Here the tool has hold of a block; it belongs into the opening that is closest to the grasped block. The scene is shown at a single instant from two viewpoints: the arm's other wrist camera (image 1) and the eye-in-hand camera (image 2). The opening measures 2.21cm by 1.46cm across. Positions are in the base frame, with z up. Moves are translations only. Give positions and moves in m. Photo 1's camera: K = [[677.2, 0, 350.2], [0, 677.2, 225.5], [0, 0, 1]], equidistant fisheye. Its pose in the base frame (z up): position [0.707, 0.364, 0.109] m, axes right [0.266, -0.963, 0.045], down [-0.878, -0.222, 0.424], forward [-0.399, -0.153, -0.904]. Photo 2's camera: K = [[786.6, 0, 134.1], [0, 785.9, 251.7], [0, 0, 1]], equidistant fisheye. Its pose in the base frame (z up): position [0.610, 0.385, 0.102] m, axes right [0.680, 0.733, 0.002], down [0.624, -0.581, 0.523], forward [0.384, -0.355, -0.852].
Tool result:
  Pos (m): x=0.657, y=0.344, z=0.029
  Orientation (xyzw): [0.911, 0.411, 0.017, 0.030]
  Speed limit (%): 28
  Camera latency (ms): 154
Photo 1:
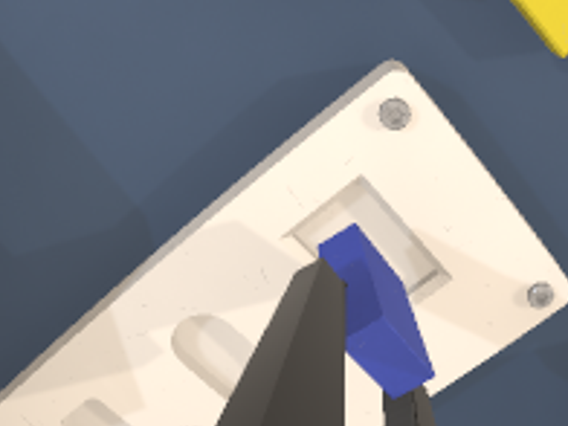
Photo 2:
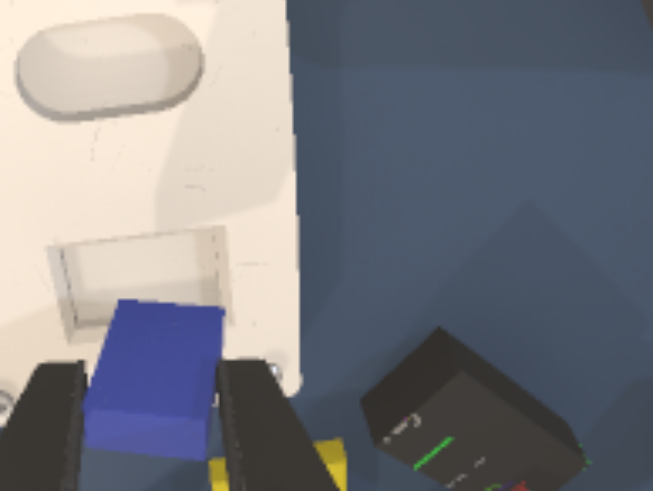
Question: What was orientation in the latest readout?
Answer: [0.911, 0.411, 0.017, 0.030]
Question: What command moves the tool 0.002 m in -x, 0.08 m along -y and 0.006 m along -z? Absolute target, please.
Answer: x=0.655, y=0.264, z=0.023
